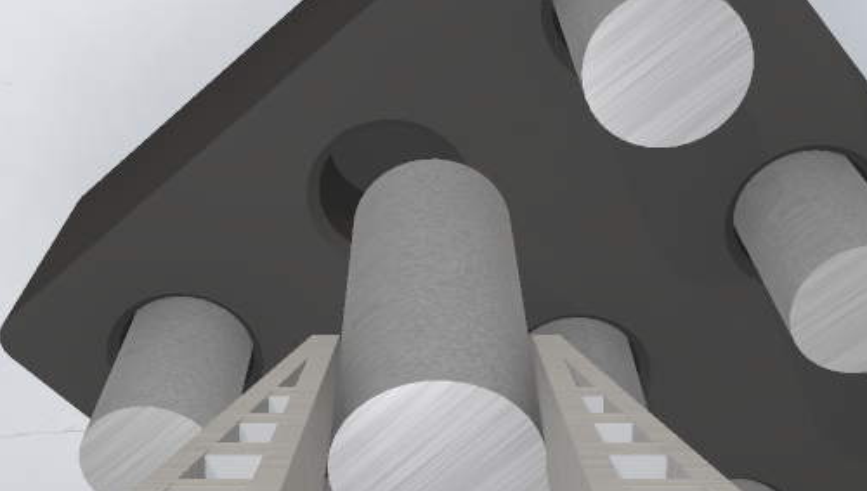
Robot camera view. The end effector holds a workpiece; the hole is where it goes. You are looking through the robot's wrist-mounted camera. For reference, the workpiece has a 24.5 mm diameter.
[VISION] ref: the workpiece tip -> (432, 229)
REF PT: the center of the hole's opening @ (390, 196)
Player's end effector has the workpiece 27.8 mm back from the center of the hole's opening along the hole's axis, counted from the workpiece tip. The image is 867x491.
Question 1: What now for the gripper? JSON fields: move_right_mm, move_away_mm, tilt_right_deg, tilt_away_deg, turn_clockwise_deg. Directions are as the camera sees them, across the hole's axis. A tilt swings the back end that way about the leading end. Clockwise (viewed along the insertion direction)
{"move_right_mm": -7.1, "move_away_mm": 8.8, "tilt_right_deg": 0, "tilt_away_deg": 0, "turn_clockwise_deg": 0}
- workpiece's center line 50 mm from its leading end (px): (437, 442)
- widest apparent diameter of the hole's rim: 146 px
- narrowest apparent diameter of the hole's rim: 128 px
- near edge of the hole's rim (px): (392, 129)
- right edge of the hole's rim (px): (463, 198)
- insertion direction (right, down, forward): [-0.01, -0.45, 0.89]
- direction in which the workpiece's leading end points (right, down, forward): [-0.01, -0.45, 0.89]
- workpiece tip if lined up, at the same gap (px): (385, 277)
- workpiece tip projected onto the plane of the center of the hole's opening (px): (431, 153)
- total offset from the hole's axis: 11.3 mm
